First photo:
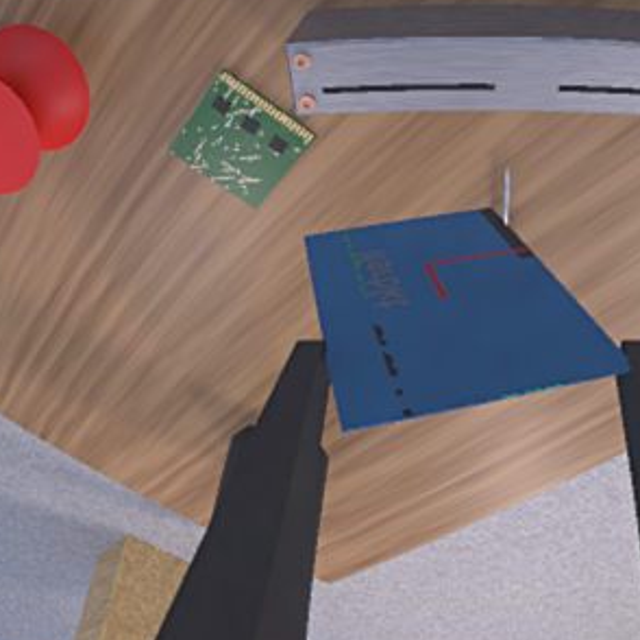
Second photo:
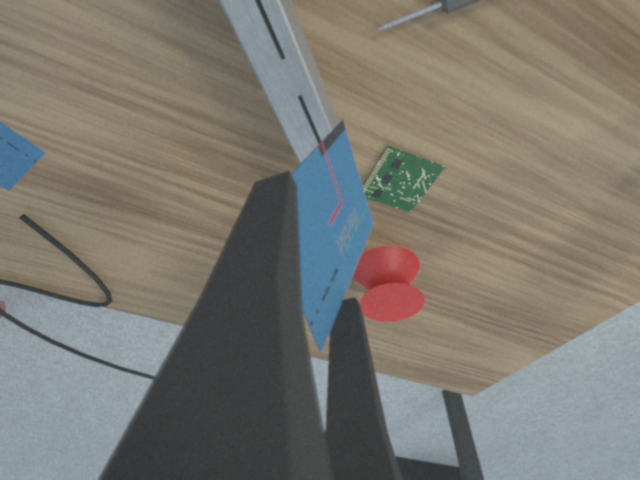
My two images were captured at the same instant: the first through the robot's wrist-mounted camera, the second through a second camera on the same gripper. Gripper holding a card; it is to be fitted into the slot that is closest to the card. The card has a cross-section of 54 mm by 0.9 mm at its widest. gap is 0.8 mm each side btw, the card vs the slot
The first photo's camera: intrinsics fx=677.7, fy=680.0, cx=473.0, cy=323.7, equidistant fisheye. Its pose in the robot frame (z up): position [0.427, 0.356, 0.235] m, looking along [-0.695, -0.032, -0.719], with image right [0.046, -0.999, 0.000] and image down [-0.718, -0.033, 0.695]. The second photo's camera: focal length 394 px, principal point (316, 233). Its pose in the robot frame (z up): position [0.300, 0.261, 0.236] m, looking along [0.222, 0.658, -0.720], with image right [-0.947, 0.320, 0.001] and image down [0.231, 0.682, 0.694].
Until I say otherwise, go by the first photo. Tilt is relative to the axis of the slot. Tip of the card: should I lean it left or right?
Right.
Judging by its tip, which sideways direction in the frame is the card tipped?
Left
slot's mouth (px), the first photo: (408, 87)
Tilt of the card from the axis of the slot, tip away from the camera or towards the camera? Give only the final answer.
away
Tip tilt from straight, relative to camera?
17° away from the camera.
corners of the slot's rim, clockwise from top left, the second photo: (297, 96), (301, 94), (336, 175), (332, 176)
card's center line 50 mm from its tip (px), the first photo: (444, 303)
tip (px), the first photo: (399, 221)
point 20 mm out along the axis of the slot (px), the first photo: (402, 115)
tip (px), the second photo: (358, 175)
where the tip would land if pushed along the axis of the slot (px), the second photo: (352, 127)
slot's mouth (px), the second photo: (318, 139)
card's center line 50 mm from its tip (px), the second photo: (327, 227)
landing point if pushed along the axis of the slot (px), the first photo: (411, 143)
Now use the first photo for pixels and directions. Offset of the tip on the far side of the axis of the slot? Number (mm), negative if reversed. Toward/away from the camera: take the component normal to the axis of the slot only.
20
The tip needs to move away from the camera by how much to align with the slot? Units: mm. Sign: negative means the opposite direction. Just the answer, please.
-20
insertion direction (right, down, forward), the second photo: [0.00, -0.69, 0.72]
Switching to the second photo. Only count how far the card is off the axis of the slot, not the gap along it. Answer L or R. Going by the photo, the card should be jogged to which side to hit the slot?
L
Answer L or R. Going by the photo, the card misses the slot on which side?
R
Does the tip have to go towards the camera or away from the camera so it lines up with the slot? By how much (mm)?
away, 6 mm
